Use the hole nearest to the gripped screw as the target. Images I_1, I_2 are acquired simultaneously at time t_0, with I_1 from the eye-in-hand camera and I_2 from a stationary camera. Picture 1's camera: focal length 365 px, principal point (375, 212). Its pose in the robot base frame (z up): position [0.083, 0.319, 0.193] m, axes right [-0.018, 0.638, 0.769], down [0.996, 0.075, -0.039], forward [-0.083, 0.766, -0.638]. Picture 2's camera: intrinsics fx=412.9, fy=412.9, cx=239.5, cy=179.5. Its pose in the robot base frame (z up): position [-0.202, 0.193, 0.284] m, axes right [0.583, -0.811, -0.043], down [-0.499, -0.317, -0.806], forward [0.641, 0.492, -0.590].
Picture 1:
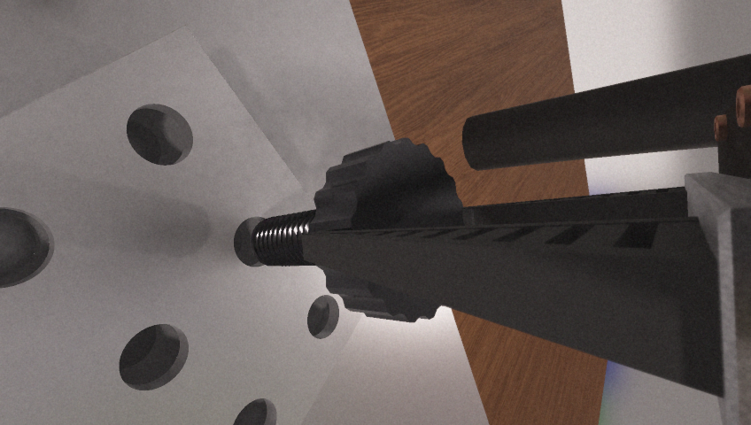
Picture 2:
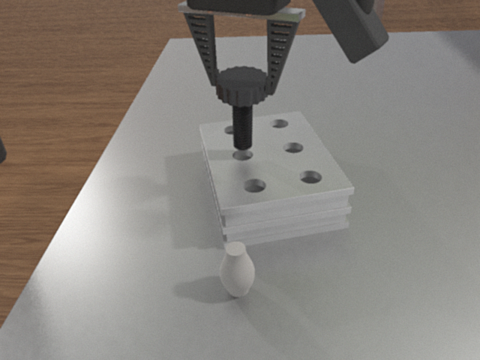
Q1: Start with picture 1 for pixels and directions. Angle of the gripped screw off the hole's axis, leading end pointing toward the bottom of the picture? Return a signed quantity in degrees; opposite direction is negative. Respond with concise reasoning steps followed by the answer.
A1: Leading end at (272, 241)
10 mm back along its center line: (285, 240)
If it were straight, that would be at (287, 241)
The difference has a component of 1.5 px toward the top of the picture
At about 2.61 px/mm, that's 1.5 / 2.61 = 0.6 mm
Its tail end leans asin(0.6 / 10) = 3° that way, so its leading end points toward the bottom of the picture
So: 3
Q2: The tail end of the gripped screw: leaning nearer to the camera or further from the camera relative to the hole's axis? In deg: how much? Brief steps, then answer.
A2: Leading end at (272, 241)
10 mm back along its center line: (285, 240)
If it were straight, that would be at (287, 241)
The difference has a component of 1.7 px nearer to the camera
At about 2.14 px/mm, that's 1.7 / 2.14 = 0.8 mm
Its tail end leans asin(0.8 / 10) = 5° that way, so its leading end points further from the camera
So: nearer, 5 degrees
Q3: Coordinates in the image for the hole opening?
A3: (257, 241)
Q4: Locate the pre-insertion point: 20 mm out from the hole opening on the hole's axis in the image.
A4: (285, 242)
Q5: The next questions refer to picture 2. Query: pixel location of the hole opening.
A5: (242, 154)
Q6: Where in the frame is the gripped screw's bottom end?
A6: (242, 145)
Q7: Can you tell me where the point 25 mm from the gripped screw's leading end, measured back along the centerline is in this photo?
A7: (242, 124)
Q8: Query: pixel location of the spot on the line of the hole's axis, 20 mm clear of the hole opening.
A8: (241, 138)
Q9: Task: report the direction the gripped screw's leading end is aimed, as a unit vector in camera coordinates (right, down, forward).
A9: [0.01, 0.75, 0.66]
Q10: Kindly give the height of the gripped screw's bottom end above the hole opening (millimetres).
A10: 12.0 mm
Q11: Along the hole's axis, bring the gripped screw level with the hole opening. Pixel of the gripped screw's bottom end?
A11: (243, 155)
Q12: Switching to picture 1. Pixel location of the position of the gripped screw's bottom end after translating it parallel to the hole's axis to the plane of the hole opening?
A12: (255, 241)
